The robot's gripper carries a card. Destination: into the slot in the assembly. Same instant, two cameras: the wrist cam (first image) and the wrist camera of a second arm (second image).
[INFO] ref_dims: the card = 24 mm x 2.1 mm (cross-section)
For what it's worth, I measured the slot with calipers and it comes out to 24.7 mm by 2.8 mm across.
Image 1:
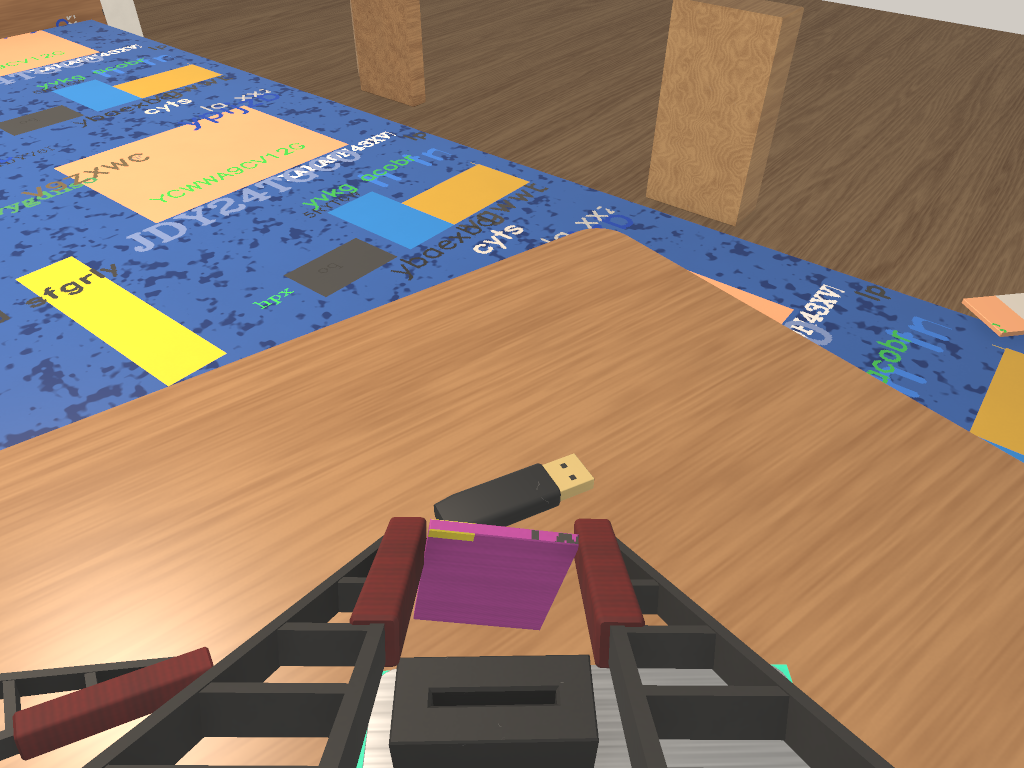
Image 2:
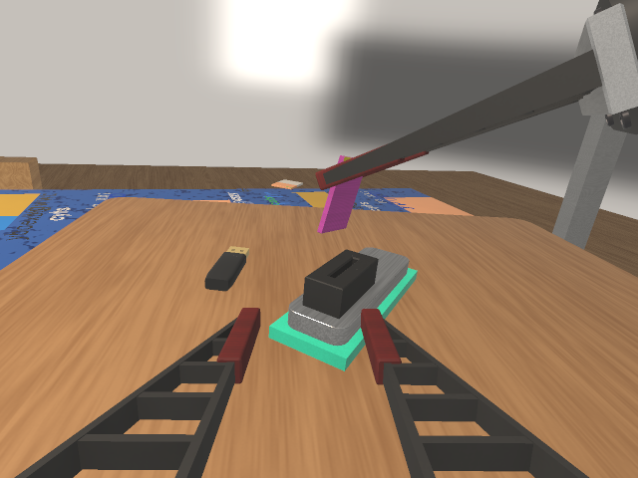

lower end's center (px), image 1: (477, 619)
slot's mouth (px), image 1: (494, 696)
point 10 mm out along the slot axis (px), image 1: (494, 670)
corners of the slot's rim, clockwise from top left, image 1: (431, 690), (556, 688), (557, 702), (430, 704)
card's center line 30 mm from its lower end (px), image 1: (503, 538)
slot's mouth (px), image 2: (344, 266)
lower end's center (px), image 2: (332, 230)
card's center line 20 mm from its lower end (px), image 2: (346, 186)
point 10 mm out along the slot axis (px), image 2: (347, 246)
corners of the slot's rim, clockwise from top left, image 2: (329, 275), (353, 257), (358, 258), (334, 277)
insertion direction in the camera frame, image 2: [-0.09, 0.93, 0.36]
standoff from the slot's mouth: 16.7 mm
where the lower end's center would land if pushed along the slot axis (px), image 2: (328, 264)
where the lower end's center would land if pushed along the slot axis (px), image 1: (478, 665)
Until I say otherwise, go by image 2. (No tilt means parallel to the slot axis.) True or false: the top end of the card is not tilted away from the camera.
False
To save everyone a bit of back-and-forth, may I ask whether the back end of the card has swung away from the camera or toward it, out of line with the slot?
Away
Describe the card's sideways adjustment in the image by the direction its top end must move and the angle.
Left, 10°
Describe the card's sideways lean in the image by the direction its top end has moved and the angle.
Right, 10°
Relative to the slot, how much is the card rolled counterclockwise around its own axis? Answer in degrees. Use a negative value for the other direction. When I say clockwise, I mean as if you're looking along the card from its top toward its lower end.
-1
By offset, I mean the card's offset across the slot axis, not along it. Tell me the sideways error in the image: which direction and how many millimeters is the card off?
Left, 7.2 mm
